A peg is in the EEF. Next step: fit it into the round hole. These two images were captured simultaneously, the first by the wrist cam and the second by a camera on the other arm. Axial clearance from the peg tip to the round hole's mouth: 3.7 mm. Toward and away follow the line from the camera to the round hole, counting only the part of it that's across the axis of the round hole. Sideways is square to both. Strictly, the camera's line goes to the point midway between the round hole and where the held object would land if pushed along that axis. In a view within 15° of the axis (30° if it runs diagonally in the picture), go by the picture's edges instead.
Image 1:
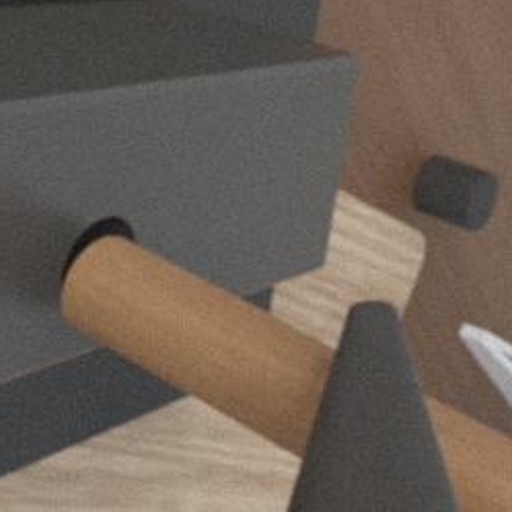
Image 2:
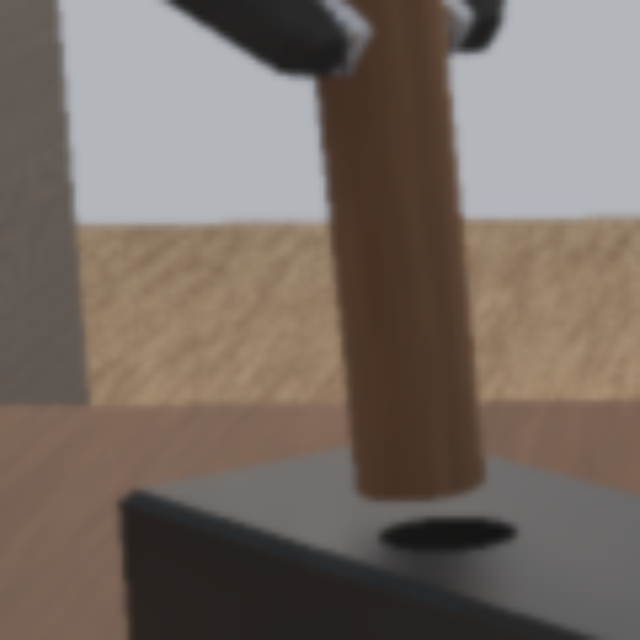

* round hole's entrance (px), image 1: [99, 265]
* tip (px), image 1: [99, 282]
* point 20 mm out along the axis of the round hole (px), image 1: [225, 322]
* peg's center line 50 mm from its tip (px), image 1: [454, 478]
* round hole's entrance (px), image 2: [447, 534]
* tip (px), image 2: [420, 485]
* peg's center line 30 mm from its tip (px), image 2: [388, 140]
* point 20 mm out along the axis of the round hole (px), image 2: [438, 305]
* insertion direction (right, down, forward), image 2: [0.03, 0.94, 0.34]
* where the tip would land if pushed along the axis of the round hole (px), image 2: [422, 526]
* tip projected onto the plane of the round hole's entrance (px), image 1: [77, 271]
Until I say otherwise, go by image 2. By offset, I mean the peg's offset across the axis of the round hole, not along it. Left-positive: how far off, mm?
2.2 mm
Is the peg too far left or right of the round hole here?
left
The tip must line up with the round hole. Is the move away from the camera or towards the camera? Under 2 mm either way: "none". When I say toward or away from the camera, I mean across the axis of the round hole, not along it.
towards
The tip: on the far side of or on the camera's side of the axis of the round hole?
far side
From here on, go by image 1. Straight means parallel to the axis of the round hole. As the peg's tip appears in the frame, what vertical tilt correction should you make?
Tip tilted down
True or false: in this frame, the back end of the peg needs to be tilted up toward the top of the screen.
True
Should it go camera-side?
No.
